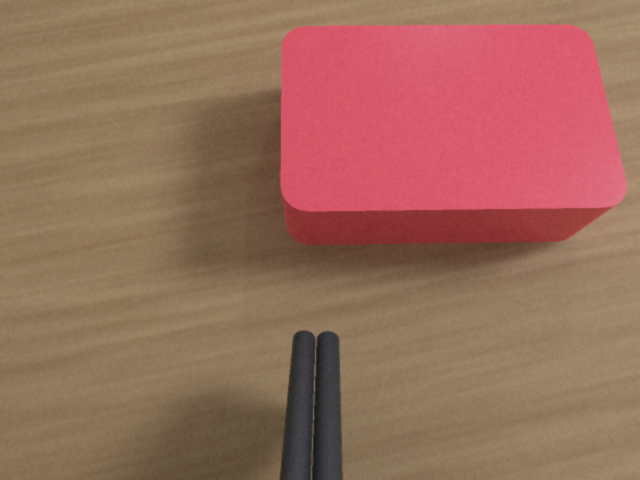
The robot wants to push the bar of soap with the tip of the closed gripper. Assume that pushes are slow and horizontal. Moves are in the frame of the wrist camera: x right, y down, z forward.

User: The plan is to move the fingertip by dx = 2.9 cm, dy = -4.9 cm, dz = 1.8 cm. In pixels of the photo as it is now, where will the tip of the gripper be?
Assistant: [428, 155]

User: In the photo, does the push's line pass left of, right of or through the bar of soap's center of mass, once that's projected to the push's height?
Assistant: Through it

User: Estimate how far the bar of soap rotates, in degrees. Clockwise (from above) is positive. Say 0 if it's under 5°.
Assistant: 0

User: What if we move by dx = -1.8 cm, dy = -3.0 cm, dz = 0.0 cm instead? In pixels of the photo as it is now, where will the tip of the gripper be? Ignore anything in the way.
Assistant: [232, 231]

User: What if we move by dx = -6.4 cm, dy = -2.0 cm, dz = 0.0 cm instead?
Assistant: [25, 278]
